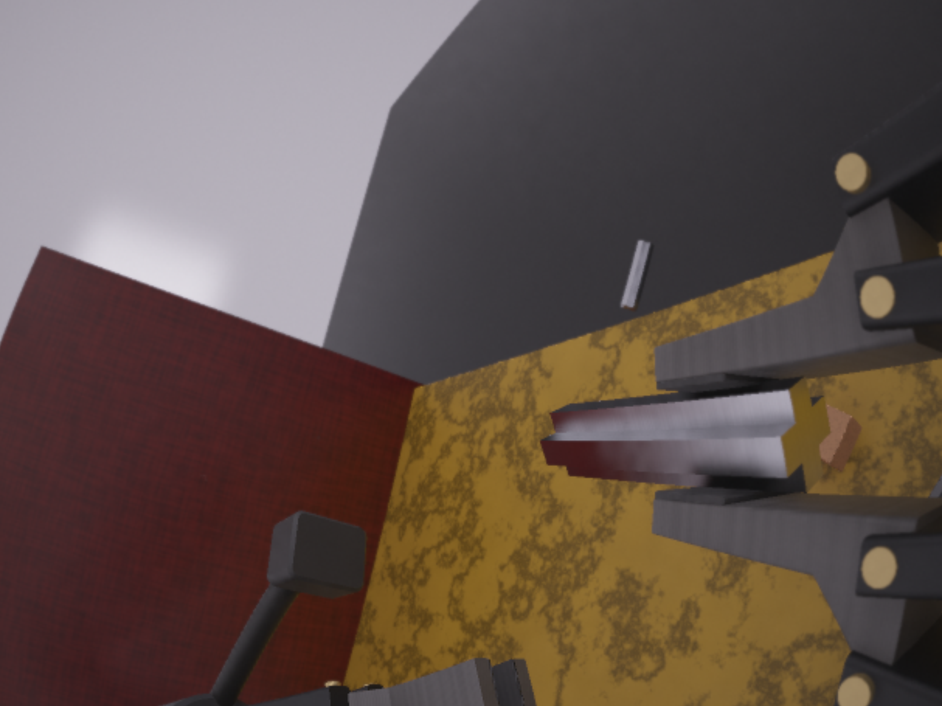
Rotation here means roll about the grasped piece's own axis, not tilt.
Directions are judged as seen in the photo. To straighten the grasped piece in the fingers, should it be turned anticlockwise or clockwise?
Clockwise

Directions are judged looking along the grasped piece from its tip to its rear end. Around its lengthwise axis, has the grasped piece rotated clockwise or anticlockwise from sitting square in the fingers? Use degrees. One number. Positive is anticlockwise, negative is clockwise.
-22

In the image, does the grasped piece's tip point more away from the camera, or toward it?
Away

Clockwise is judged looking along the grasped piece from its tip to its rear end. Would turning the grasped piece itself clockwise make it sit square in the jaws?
No
